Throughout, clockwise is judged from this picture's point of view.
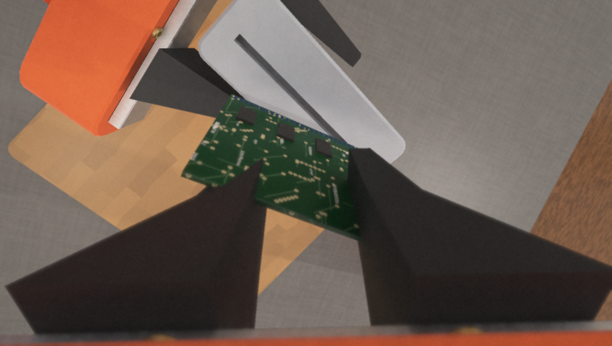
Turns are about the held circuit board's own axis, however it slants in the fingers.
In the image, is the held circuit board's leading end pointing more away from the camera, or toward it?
Away

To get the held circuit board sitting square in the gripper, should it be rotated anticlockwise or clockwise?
Anticlockwise

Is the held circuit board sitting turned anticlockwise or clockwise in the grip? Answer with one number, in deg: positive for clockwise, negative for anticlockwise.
26.3
